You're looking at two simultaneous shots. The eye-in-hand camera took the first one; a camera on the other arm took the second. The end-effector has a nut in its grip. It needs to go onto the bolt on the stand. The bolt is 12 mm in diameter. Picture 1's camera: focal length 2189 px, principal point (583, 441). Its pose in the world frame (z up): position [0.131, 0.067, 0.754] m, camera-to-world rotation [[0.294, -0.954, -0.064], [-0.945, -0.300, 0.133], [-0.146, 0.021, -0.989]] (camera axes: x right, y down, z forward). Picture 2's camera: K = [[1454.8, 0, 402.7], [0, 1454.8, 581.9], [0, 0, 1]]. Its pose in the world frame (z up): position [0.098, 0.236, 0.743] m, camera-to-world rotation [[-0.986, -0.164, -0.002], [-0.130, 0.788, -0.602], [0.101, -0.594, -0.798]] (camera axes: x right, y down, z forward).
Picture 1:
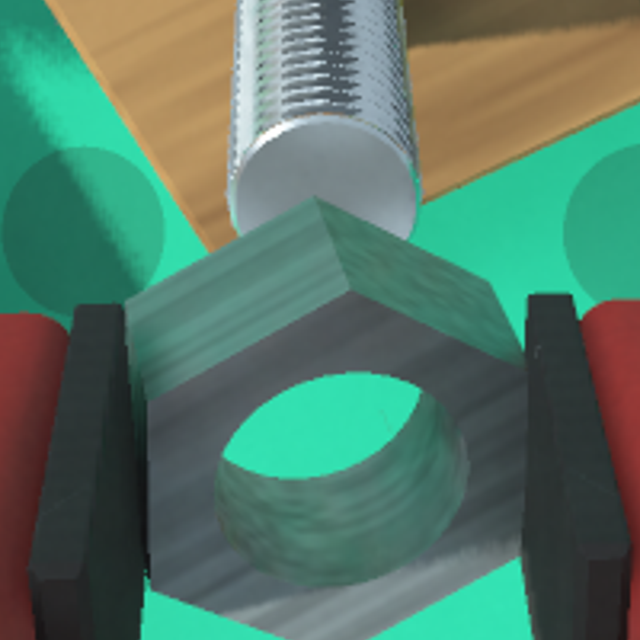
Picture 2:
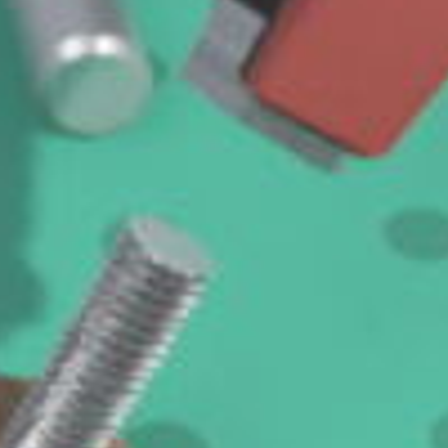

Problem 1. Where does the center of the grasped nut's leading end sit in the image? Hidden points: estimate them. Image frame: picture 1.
(307, 378)

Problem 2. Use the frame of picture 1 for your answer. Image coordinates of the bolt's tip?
(326, 205)

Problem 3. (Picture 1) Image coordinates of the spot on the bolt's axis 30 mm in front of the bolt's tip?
(335, 482)

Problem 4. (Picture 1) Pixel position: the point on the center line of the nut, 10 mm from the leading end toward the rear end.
(342, 481)

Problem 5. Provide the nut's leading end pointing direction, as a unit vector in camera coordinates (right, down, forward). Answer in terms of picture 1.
[-0.27, -0.54, 0.80]

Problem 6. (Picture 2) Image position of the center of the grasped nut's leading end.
(262, 127)

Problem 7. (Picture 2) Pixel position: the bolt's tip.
(174, 243)

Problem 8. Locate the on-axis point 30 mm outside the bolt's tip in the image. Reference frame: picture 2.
(307, 23)

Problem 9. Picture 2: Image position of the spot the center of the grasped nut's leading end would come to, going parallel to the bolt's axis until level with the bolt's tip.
(185, 253)

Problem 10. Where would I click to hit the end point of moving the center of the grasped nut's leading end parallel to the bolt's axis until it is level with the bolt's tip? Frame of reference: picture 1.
(305, 226)

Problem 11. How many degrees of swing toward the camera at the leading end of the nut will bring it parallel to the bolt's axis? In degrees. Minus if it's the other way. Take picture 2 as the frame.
-9.3

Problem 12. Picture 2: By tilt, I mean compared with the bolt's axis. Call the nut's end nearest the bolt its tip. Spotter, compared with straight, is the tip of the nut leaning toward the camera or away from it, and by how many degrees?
Toward the camera, 9.3°

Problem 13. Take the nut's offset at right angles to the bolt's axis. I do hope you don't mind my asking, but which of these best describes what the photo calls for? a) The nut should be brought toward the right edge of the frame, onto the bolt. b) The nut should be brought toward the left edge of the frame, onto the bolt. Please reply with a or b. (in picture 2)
b

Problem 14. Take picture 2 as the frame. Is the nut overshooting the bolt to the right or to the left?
right

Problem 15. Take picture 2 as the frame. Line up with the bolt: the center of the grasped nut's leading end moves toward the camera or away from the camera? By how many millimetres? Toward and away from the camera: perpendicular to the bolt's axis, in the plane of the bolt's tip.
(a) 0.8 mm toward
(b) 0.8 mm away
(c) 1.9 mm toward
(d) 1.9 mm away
b

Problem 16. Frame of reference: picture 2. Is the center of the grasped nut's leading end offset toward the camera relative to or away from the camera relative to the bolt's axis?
toward

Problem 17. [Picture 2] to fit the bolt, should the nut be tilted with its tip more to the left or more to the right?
left

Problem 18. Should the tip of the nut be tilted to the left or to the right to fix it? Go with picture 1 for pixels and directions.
The tip should be tilted to the right.
